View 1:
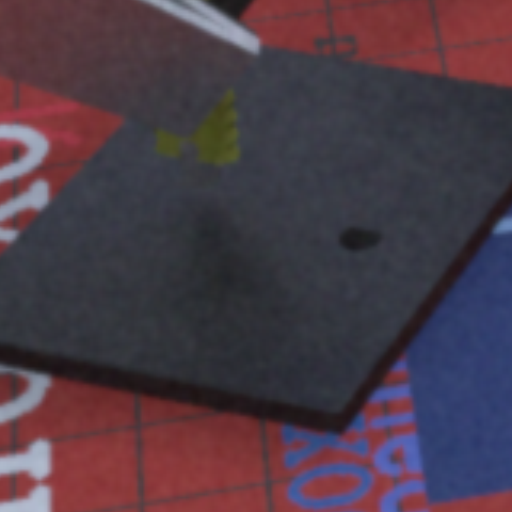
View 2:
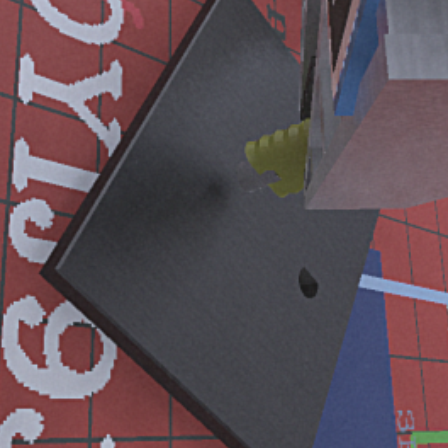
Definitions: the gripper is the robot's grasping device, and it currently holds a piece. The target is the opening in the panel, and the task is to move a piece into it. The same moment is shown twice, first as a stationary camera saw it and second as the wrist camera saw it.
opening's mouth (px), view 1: (360, 237)
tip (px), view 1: (201, 180)
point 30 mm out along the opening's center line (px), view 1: (332, 59)
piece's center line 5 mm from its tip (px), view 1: (197, 149)
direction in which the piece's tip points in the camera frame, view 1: [-0.01, 0.89, 0.46]
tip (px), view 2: (245, 177)
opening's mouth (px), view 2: (308, 282)
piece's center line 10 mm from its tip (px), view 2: (291, 160)
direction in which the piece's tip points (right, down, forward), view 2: [-0.78, 0.31, 0.54]
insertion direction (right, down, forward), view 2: [-0.74, 0.25, 0.62]
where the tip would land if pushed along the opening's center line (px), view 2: (233, 181)
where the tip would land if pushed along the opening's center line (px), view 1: (204, 196)
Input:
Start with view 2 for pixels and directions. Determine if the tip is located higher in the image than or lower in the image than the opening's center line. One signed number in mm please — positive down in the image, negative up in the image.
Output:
-21
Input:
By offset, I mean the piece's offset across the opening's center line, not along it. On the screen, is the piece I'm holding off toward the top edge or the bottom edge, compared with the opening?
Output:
top
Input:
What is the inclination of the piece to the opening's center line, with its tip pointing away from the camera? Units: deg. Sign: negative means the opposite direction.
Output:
-4.8
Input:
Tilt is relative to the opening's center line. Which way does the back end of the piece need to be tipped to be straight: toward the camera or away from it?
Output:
The back end needs to be tipped toward the camera.
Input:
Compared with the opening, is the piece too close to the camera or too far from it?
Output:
Too close
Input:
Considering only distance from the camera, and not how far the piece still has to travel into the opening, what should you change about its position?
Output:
Move it farther from the camera
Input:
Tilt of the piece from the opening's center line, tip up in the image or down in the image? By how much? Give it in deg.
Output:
down, 3.6°
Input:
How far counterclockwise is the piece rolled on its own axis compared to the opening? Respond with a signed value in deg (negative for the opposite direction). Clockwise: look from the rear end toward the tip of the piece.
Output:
1.4
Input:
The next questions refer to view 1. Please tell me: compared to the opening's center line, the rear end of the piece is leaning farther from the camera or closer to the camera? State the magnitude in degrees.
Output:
farther, 4.8°
